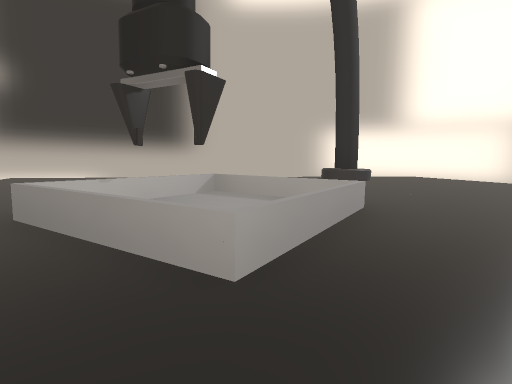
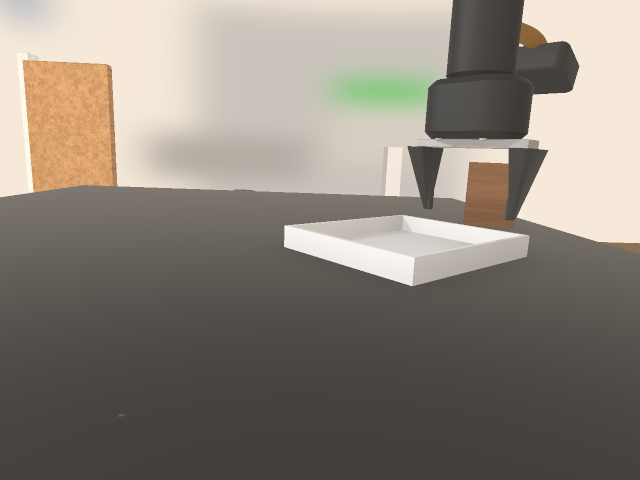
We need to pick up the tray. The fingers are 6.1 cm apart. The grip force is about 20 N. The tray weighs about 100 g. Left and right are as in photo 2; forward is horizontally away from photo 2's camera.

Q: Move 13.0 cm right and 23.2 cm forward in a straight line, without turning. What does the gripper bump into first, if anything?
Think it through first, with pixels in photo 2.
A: Path of the gripper's tip: (466, 214) to (509, 193)
Height above the table: 4.4 cm to 4.4 cm
After 23.6 cm, a finger hits the tall block at (482, 162).
Answer: The tall block
